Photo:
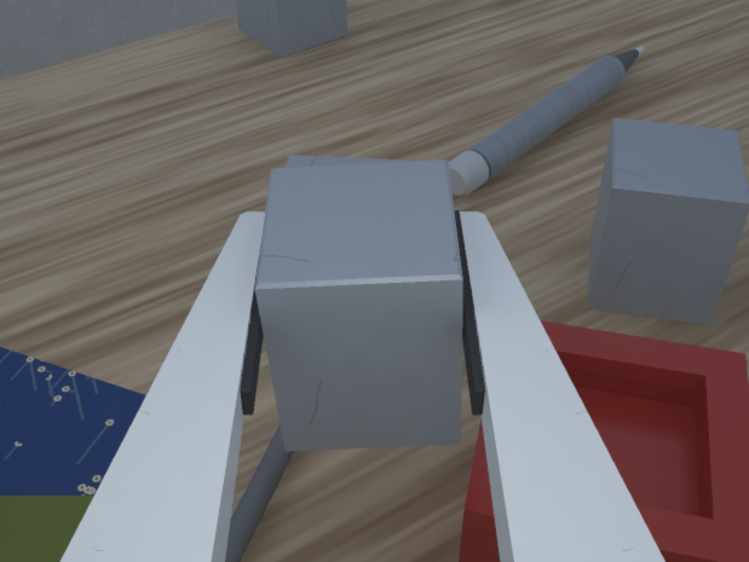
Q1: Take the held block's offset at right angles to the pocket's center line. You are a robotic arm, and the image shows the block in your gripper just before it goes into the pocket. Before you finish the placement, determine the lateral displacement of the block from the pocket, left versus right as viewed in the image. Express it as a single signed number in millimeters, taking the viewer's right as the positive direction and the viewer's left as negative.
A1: -39.7 mm

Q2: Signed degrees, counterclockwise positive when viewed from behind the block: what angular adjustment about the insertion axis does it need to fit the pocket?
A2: -14

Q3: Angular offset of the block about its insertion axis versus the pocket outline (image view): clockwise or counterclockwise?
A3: counterclockwise

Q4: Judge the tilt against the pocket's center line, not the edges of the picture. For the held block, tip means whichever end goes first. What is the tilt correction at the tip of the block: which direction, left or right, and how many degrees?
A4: Left, 3°

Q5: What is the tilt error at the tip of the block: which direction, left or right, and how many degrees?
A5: Right, 3°
